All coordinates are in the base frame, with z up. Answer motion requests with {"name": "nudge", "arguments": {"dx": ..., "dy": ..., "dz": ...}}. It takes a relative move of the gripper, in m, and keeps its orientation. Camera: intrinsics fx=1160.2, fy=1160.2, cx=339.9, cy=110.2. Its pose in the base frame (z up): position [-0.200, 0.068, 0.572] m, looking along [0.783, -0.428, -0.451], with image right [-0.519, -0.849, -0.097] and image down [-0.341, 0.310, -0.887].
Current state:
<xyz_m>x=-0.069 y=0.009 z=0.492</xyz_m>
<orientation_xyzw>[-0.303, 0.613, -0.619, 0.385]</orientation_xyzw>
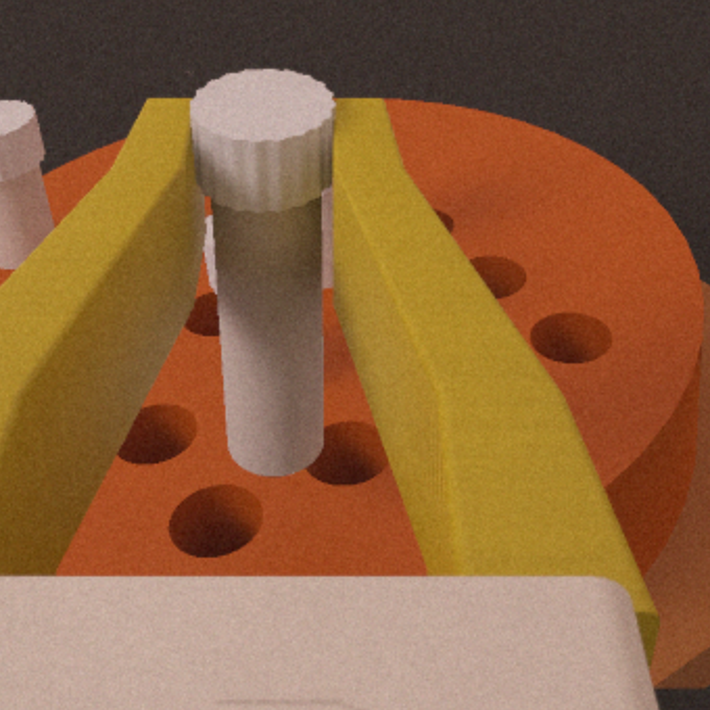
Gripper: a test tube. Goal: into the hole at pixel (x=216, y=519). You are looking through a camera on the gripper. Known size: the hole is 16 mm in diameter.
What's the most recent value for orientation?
[-0.303, 0.613, -0.619, 0.385]
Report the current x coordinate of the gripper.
-0.069 m
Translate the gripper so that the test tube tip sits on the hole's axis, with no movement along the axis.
{"name": "nudge", "arguments": {"dx": 0.007, "dy": 0.010, "dz": 0.000}}
